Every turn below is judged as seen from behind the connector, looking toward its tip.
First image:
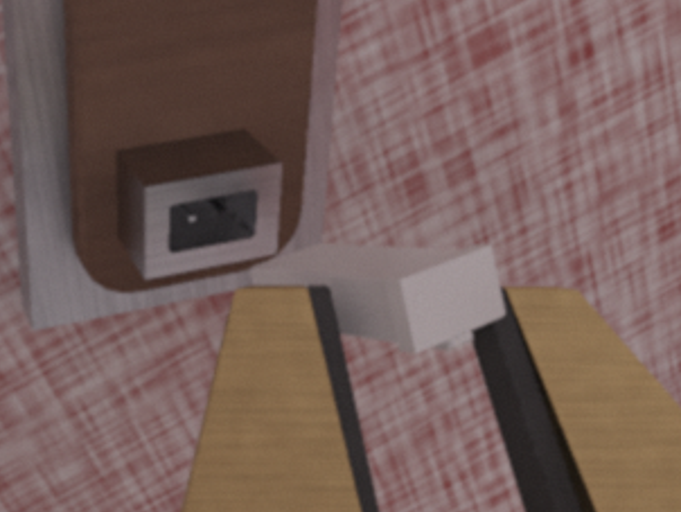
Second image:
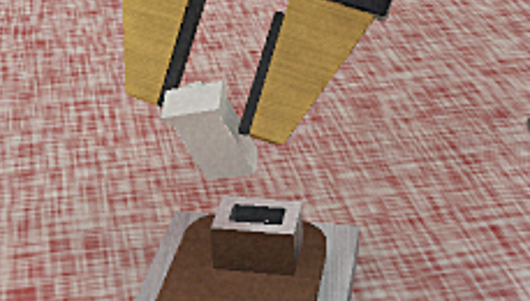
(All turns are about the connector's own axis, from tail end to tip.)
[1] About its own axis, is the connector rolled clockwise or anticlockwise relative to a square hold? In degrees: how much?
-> Anticlockwise, 14°
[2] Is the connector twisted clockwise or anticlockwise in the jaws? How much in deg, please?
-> Anticlockwise, 14°
